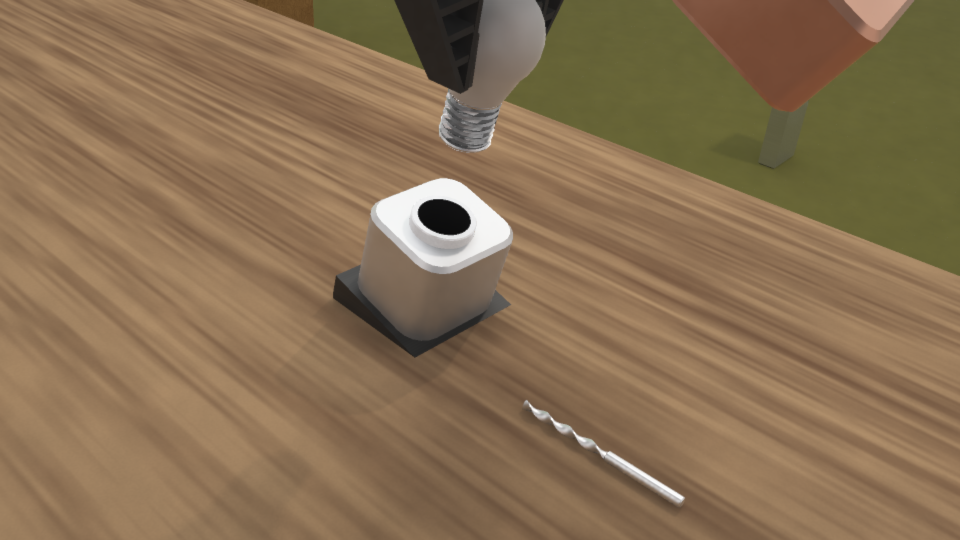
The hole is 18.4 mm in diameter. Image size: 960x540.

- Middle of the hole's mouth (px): [444, 216]
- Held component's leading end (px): [464, 137]
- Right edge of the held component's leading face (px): [487, 144]
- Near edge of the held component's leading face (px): [460, 151]
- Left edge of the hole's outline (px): [418, 209]
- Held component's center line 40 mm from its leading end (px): [494, 21]
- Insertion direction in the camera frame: [-0.23, 0.70, 0.67]
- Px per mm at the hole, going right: 3.0
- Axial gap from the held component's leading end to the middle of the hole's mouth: 33 mm
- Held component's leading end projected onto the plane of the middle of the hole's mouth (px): [442, 216]
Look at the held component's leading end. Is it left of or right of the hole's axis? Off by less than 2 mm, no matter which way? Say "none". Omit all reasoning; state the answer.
none
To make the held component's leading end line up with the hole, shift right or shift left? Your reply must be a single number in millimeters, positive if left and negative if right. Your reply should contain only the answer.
-1
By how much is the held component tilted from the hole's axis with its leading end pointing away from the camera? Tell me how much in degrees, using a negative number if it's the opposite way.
0
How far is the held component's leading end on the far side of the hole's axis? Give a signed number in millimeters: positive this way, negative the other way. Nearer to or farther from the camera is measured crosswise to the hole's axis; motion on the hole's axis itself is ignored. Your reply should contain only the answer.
0
